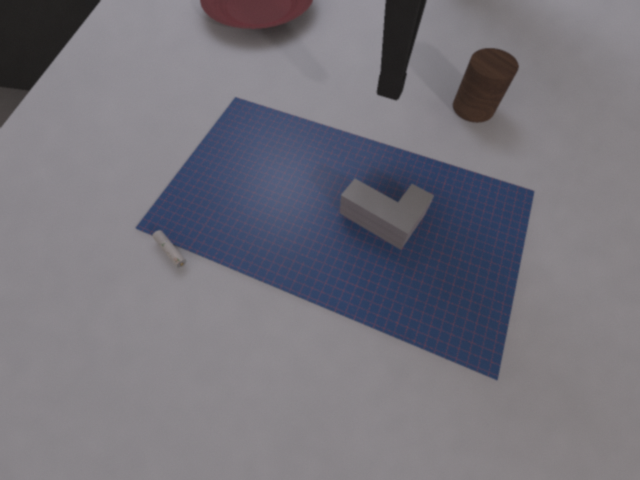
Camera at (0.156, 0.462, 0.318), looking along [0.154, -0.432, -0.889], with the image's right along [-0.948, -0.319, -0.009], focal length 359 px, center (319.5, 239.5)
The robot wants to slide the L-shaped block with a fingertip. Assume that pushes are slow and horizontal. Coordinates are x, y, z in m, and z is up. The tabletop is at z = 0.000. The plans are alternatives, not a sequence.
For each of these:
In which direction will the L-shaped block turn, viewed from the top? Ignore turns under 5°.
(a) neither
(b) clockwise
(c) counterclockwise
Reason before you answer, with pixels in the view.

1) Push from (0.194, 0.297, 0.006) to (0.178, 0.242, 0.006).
Center of mass: (387, 212)
Path: (339, 232) to (370, 193)
Looking along the push, its line passes 0.029 m left of the center of mass.
Pushing on the left turns it clockwise.
Answer: b

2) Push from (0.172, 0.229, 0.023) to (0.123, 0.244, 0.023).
Center of mass: (387, 212)
Path: (380, 175) to (425, 199)
Looking along the push, its line passes 0.031 m left of the center of mass.
Pushing on the left turns it clockwise.
Answer: b
